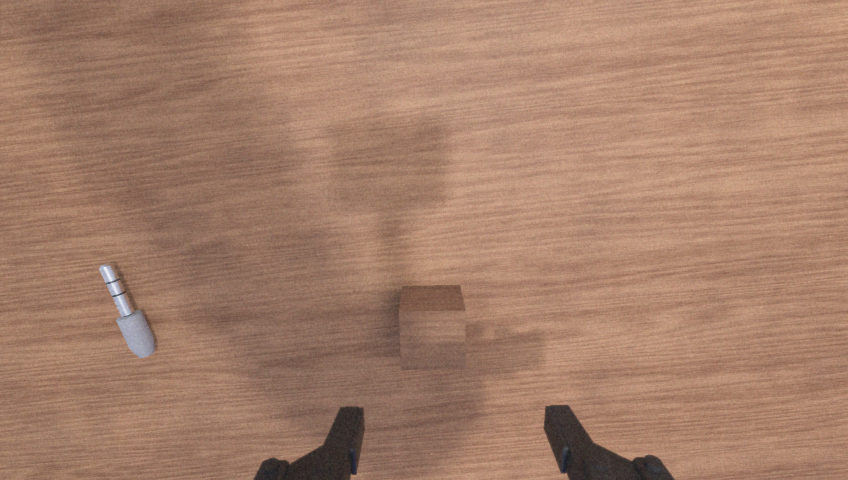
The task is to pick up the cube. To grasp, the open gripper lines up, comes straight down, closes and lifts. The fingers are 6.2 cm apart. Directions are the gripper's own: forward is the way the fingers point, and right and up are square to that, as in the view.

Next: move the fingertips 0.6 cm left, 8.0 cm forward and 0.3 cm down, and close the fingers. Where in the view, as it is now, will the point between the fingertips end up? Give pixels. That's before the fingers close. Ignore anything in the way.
[432, 318]

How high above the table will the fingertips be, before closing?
1.1 cm

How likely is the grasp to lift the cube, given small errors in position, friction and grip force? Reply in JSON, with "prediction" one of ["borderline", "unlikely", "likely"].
{"prediction": "likely"}

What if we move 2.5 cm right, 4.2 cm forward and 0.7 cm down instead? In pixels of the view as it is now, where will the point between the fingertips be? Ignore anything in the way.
[503, 364]
